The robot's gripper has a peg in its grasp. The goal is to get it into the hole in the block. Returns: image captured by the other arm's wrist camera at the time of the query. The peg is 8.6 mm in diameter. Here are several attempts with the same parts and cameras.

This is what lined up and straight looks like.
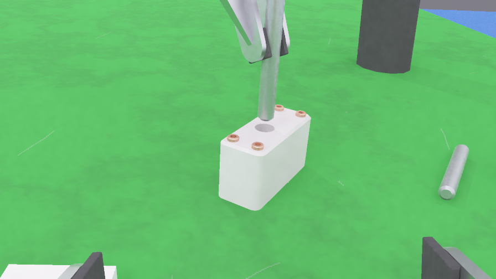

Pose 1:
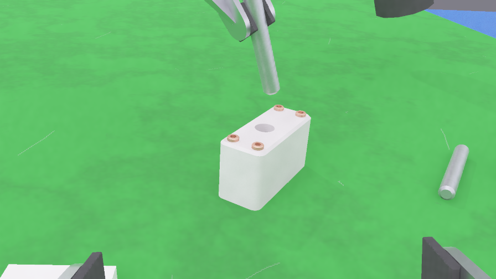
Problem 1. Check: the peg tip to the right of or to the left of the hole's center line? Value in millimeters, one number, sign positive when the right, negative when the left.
2.2
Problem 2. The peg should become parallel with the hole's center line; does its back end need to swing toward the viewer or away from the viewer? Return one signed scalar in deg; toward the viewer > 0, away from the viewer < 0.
-6.5
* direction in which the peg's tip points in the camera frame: [0.22, 0.83, 0.51]
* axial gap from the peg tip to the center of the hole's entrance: 19.9 mm

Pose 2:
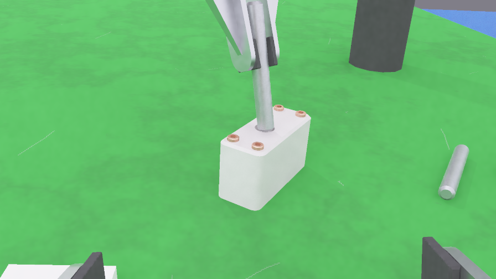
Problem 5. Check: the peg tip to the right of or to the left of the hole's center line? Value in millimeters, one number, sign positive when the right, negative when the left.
0.9
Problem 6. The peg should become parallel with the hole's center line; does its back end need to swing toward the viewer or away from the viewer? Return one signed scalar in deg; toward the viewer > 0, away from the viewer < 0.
8.0
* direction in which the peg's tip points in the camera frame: [0.11, 0.95, 0.31]
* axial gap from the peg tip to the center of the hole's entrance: 0.8 mm

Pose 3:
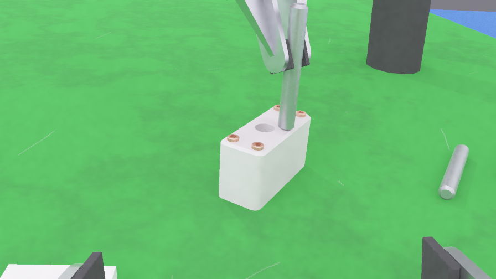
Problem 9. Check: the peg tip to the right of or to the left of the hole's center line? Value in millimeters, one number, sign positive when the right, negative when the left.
11.0
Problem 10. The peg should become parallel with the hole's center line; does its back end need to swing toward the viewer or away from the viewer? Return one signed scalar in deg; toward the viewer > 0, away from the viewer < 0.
0.0
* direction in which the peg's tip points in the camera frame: [-0.06, 0.89, 0.45]
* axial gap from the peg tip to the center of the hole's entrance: 0.2 mm

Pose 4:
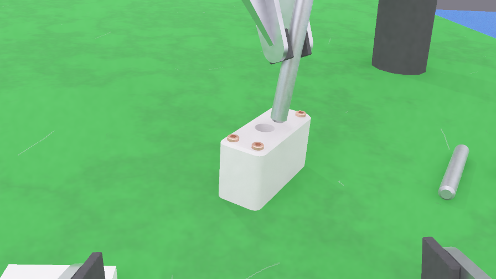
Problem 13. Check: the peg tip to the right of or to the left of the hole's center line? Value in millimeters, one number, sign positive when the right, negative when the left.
6.5
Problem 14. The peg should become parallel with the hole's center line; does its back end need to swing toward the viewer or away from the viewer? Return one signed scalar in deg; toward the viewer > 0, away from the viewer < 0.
6.5
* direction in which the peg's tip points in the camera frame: [-0.18, 0.92, 0.35]
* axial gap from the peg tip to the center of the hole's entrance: 5.5 mm

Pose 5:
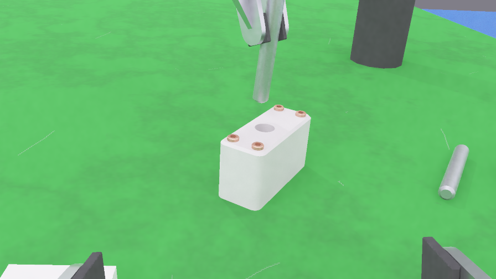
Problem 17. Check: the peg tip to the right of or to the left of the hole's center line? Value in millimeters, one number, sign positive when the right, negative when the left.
-3.6
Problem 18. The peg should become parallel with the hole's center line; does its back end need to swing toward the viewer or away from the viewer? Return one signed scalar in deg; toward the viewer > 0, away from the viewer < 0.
-1.2
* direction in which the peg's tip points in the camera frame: [-0.13, 0.88, 0.47]
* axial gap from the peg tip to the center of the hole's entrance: 9.8 mm
